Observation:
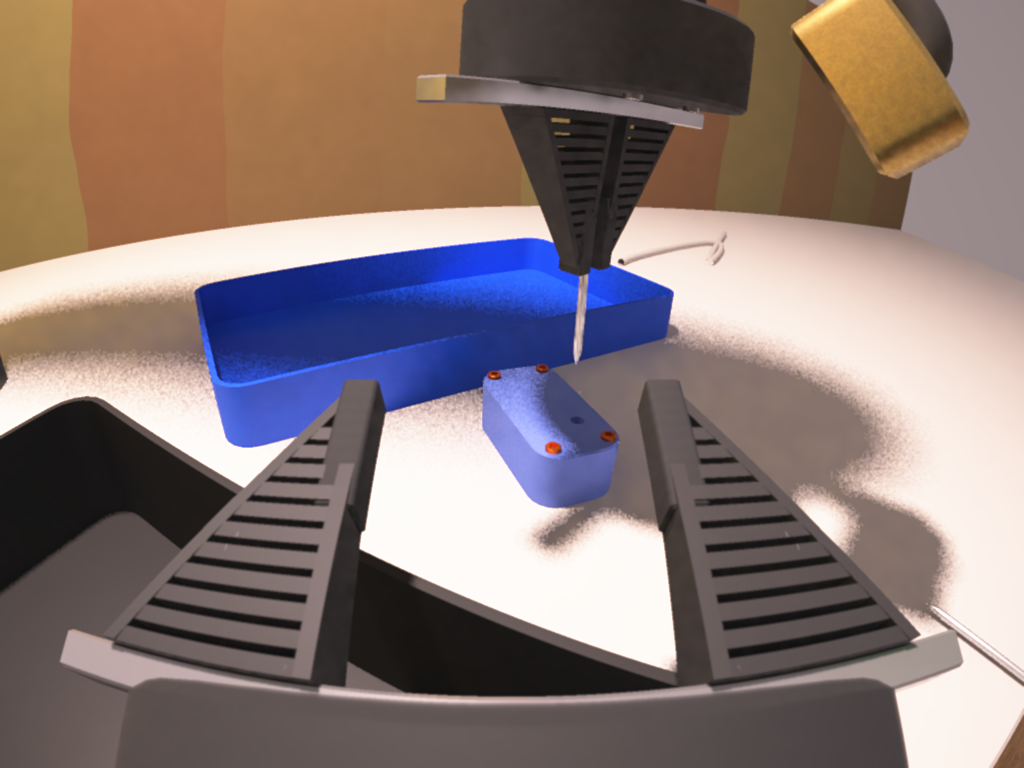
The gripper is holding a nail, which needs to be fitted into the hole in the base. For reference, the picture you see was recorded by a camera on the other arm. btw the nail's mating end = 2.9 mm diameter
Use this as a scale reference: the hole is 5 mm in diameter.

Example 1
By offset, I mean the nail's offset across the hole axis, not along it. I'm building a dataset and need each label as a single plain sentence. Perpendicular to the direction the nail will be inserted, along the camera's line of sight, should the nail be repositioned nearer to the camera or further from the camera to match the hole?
It should be repositioned nearer to the camera.
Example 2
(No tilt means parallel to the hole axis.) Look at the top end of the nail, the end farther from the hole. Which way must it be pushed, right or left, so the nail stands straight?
Right
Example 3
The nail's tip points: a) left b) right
b
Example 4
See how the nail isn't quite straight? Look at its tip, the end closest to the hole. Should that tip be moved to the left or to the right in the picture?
Left
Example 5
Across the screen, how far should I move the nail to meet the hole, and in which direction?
3 mm to the right
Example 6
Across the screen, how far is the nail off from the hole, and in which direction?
3 mm to the left
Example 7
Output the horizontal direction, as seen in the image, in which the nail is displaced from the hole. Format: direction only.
left
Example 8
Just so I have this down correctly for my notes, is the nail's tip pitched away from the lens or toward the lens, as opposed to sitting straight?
Toward
